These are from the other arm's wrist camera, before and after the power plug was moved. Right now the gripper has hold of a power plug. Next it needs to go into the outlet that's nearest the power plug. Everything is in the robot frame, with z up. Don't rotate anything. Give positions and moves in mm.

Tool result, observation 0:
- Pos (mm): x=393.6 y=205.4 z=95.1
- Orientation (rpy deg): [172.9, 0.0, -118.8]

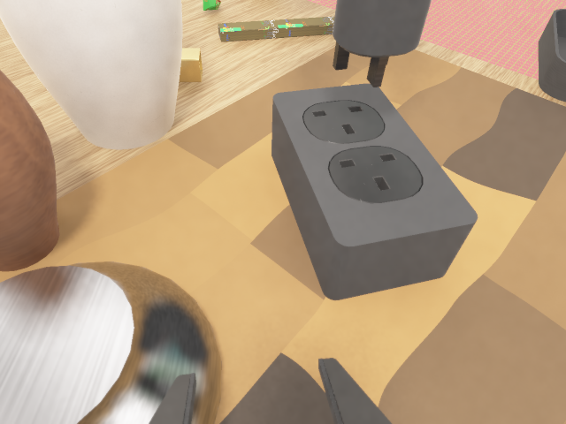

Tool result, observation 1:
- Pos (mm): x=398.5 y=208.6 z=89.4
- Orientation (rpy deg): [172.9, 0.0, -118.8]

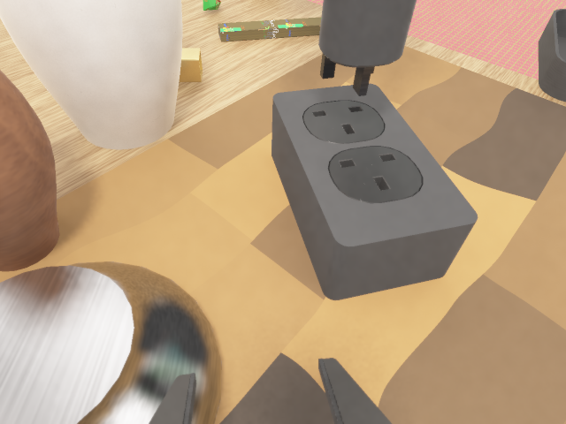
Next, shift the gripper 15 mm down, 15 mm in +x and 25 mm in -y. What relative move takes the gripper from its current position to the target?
x=15.0 y=-25.0 z=-15.0

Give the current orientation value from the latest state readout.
[172.9, 0.0, -118.8]

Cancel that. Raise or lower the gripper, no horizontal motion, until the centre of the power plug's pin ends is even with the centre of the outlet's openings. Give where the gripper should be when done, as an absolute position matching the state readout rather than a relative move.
x=398.5 y=208.6 z=64.4
